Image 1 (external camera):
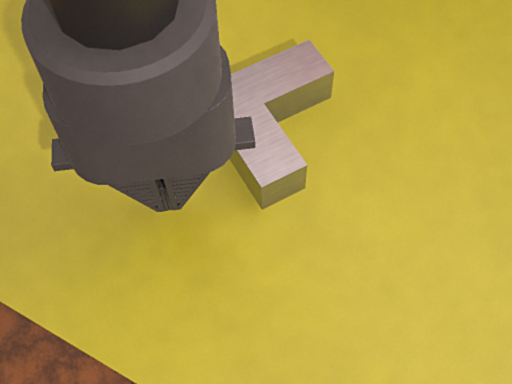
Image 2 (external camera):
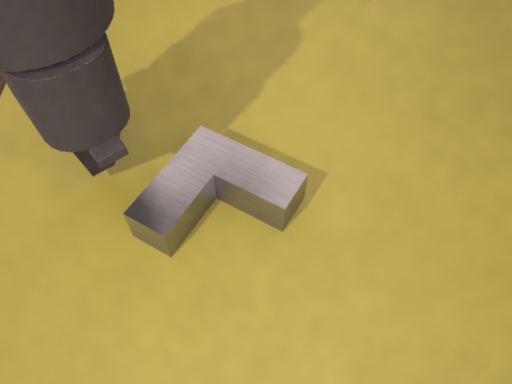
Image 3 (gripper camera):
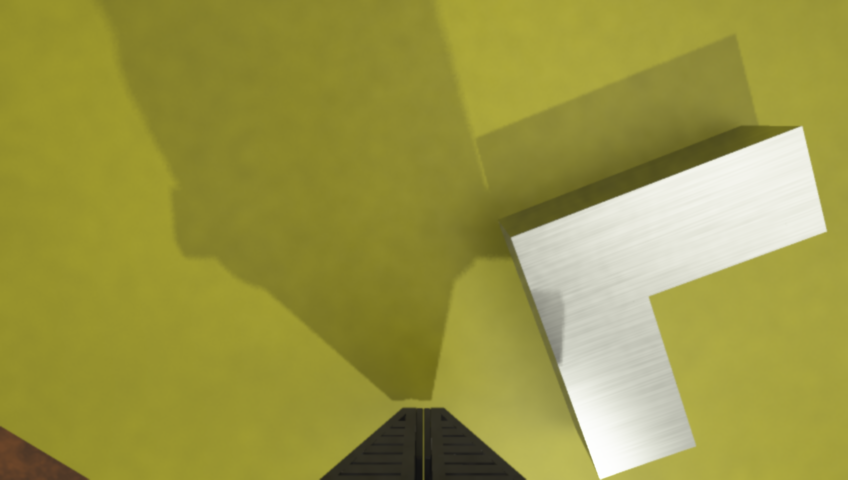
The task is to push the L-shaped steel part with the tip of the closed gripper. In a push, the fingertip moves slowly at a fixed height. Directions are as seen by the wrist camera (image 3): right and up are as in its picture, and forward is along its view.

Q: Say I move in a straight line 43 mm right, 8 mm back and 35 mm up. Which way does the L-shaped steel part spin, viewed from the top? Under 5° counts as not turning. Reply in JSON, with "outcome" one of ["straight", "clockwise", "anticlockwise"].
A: {"outcome": "straight"}
